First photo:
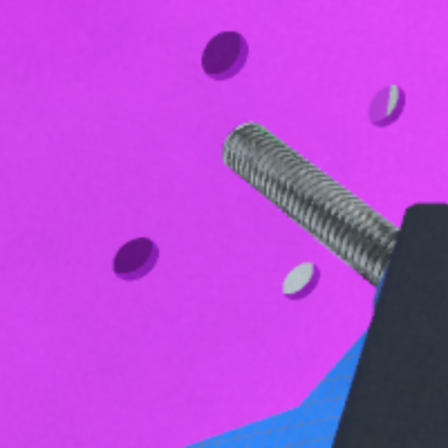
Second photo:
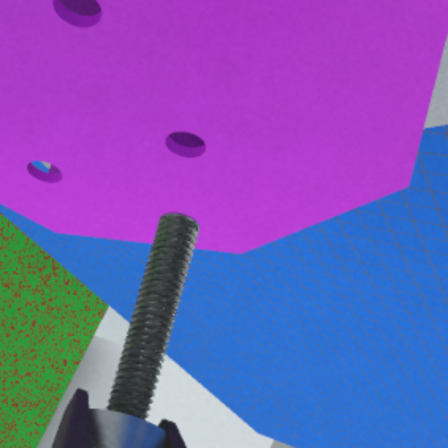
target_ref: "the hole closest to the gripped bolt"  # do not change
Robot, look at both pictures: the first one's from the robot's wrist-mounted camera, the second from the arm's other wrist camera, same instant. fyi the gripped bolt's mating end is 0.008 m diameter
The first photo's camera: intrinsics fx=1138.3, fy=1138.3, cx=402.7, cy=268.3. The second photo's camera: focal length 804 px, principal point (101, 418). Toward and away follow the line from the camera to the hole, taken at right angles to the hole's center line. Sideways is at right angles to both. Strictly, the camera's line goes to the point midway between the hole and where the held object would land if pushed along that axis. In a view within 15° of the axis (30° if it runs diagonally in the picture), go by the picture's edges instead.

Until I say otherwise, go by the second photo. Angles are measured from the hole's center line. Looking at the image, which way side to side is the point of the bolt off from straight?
Right

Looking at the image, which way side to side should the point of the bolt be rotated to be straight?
Left

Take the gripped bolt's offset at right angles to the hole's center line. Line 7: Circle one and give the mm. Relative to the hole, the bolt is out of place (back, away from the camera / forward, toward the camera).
Forward, toward the camera, 10.0 mm

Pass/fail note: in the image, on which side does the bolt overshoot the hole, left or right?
Right

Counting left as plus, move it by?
2.6 mm

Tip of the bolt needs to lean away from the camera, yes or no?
Yes

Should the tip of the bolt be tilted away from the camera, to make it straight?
Yes

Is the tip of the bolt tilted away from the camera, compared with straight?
No
